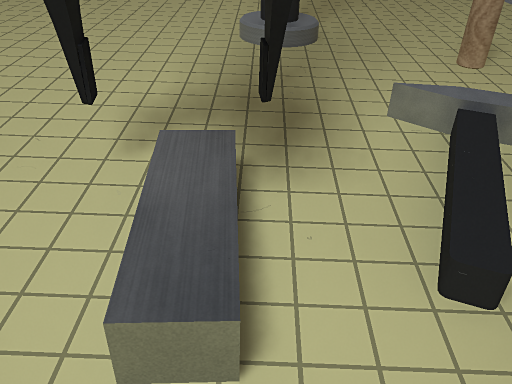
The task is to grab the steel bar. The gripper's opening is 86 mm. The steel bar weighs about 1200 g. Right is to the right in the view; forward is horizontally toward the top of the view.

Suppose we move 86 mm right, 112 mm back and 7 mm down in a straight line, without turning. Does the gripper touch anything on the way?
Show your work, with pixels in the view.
Path of the gripper's tip: [179, 98] to [391, 252]
Height above the table: 44 mm to 36 mm
Nothing is in the way.
Answer: No.
